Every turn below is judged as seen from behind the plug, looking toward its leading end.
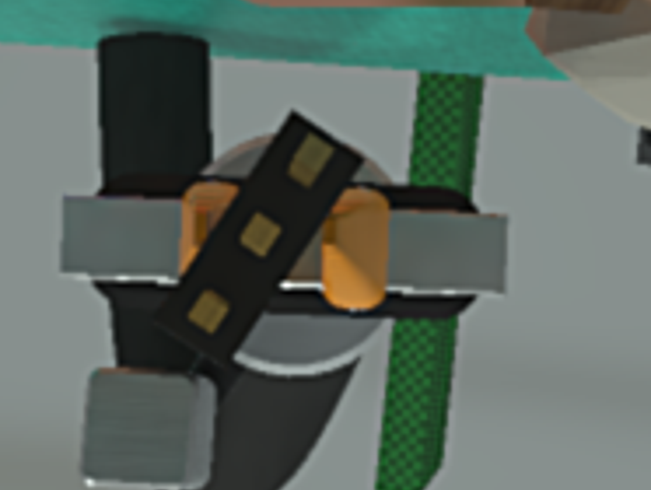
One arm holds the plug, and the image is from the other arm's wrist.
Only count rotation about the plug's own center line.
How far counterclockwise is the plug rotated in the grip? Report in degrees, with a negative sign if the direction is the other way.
+31
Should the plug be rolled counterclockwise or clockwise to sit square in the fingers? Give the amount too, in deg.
Clockwise, 31°
